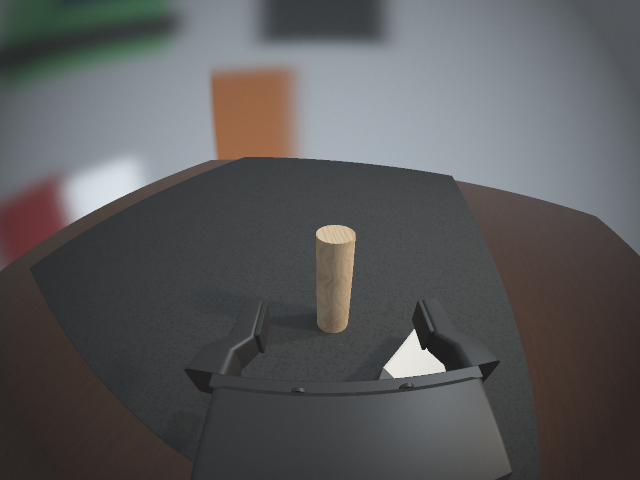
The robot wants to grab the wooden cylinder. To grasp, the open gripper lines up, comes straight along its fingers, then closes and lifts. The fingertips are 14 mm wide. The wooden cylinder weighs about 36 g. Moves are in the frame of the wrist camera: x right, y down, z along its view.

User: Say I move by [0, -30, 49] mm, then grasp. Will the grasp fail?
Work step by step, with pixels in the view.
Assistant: Open fingertips: [282, 246] and [388, 246]
Their height above the table: 95 mm
Way in: clear.
Between the pads: nothing. They close 6 mm short of it.
Answer: Yes.
